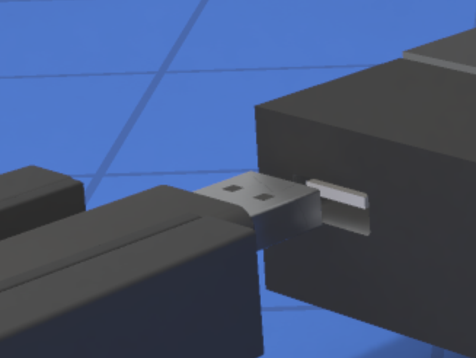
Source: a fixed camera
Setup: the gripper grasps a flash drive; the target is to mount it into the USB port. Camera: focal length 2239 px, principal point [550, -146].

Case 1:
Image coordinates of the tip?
[286, 197]
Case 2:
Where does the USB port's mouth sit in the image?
[330, 204]
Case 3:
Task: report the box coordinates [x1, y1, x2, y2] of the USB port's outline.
[292, 172, 370, 236]
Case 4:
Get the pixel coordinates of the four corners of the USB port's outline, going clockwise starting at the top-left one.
[292, 172], [368, 194], [370, 236], [294, 214]
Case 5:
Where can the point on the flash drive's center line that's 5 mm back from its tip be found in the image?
[254, 210]
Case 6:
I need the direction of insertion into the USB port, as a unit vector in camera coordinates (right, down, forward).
[0.65, -0.16, 0.74]
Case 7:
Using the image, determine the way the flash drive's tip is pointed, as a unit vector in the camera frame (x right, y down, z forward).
[0.65, -0.16, 0.74]
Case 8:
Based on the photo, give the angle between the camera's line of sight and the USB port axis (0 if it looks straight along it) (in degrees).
50°
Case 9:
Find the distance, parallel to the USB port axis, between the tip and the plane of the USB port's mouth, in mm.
2.4 mm
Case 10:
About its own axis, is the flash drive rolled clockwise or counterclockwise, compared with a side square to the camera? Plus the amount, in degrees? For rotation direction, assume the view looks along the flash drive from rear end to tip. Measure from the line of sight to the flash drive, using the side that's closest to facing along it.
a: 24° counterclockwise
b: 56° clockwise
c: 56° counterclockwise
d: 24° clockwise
d
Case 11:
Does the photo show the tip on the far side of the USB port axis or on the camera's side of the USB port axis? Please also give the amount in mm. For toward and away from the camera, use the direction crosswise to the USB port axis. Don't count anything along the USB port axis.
Far side, 4.0 mm
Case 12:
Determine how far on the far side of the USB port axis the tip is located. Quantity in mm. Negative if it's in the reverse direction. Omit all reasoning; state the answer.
+4.0
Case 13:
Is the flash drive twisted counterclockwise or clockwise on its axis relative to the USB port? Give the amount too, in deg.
Counterclockwise, 1°
